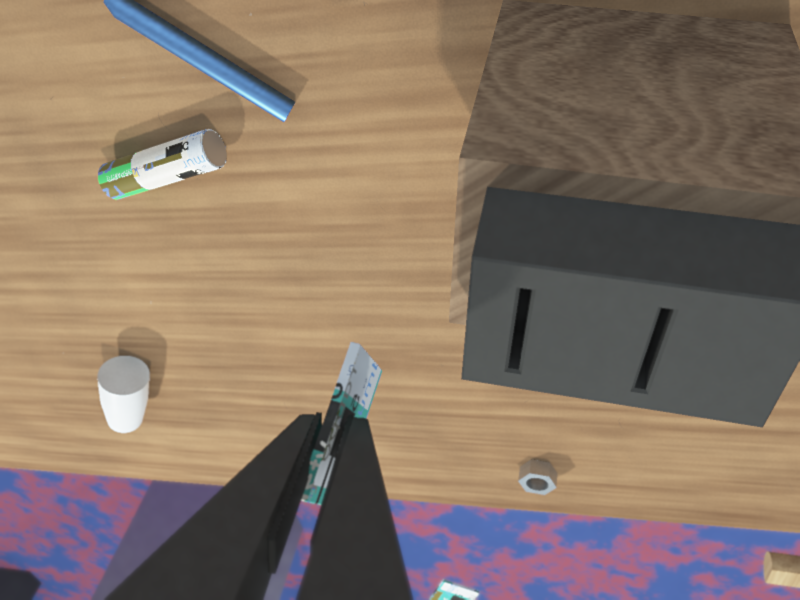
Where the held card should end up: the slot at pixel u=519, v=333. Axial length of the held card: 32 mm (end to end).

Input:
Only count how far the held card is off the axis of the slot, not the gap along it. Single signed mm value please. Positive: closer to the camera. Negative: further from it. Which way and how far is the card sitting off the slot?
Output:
-9

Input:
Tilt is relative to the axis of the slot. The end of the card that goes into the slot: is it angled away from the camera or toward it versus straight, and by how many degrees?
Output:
Toward the camera, 30°

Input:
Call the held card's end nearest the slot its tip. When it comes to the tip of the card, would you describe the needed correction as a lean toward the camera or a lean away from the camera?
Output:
Away

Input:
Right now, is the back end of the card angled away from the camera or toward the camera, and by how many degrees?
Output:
Away from the camera, 30 degrees

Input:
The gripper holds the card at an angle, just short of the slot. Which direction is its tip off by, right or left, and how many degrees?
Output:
Right, 4 degrees

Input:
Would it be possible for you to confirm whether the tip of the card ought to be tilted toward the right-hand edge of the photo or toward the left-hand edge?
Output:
It ought to be tilted toward the left-hand edge.

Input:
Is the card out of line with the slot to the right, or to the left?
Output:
left

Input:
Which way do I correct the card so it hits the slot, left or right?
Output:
right

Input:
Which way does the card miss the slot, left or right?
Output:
left
